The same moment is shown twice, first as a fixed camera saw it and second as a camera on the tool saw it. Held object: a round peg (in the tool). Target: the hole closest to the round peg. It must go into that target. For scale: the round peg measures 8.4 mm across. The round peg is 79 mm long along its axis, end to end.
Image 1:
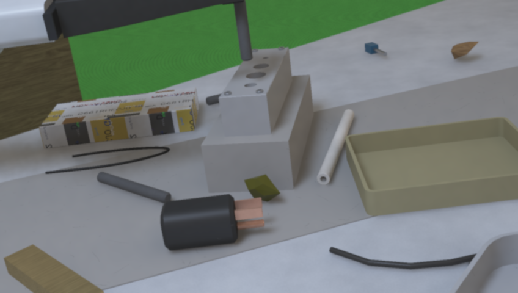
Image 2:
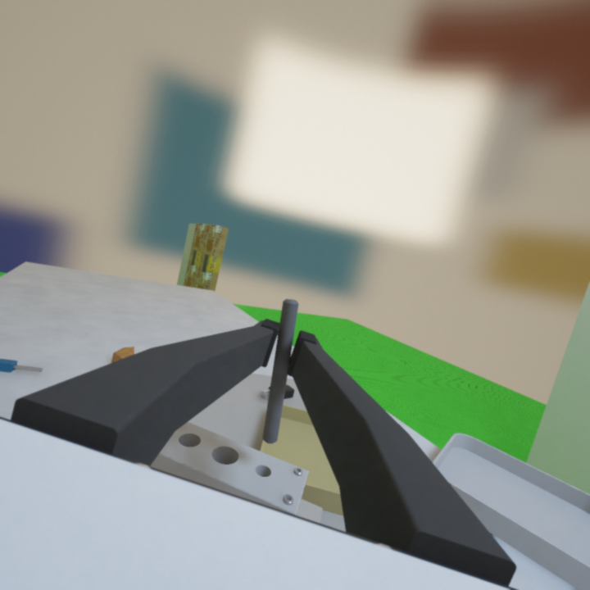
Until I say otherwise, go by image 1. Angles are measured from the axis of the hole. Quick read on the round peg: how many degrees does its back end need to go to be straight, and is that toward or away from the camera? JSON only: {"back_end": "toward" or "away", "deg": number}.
{"back_end": "toward", "deg": 5}

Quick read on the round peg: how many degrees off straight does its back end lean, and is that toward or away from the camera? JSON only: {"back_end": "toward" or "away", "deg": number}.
{"back_end": "away", "deg": 5}

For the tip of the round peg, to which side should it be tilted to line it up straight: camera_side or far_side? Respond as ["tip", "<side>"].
["tip", "far_side"]
